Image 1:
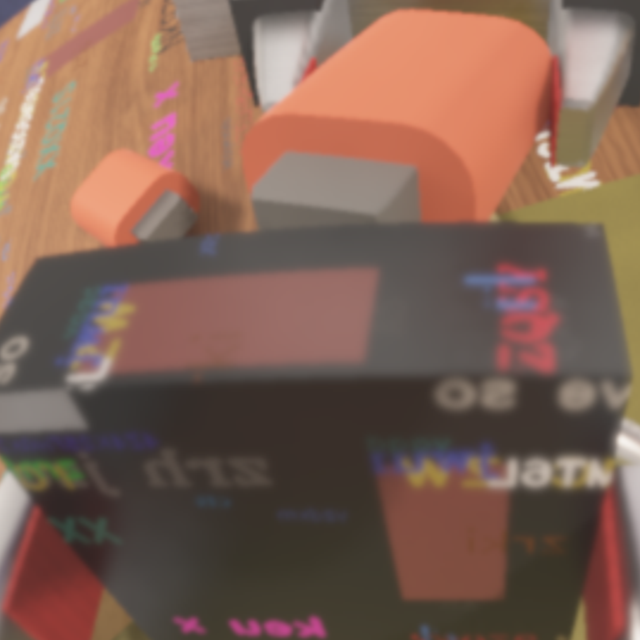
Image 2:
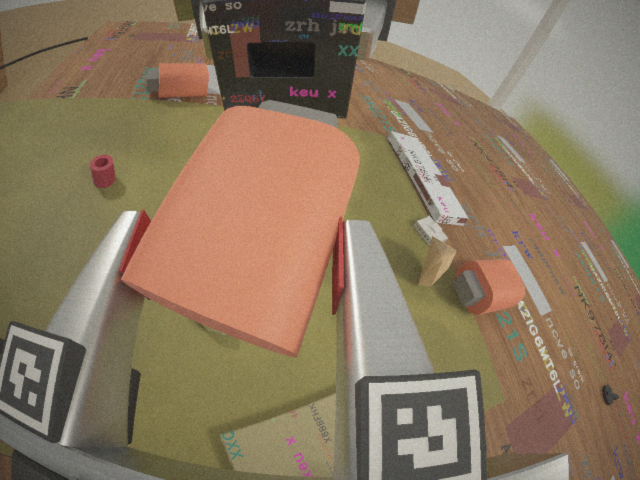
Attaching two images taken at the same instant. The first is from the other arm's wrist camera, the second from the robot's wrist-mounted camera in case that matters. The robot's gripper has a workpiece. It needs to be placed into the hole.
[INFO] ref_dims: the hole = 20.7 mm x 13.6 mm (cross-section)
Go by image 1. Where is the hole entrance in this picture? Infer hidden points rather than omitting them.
x=344, y=413

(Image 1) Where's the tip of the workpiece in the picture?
x=317, y=241

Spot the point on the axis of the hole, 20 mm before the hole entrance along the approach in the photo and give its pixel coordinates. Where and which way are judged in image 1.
x=366, y=282

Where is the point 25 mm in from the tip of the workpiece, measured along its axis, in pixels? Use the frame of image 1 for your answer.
x=395, y=146

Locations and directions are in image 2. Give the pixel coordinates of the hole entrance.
x=281, y=60

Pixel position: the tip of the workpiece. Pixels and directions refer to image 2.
x=301, y=122

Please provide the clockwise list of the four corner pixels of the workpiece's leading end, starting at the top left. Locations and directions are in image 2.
x=268, y=99, x=336, y=114, x=332, y=145, x=271, y=130

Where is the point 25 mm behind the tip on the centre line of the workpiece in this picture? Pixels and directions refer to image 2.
x=261, y=200

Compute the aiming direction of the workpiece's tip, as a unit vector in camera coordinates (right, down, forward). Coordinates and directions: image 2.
[0.30, -0.85, 0.43]

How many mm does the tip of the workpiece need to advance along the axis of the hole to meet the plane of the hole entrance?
29.2 mm

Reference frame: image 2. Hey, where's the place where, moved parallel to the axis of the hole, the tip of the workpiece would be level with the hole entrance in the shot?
x=304, y=61

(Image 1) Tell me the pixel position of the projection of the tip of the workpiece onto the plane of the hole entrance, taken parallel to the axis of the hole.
x=271, y=417

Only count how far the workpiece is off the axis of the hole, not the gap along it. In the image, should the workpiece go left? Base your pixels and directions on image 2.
Yes

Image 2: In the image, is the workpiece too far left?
No

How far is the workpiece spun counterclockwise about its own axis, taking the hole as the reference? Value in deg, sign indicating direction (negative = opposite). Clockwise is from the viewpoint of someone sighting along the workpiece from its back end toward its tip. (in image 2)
1

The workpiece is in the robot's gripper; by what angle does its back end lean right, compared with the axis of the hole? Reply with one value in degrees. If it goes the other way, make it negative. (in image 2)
-18

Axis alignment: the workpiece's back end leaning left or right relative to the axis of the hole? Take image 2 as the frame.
left

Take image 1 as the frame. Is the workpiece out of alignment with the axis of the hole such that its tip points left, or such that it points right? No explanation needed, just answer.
left

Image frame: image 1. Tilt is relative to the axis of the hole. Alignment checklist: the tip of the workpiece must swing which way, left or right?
right
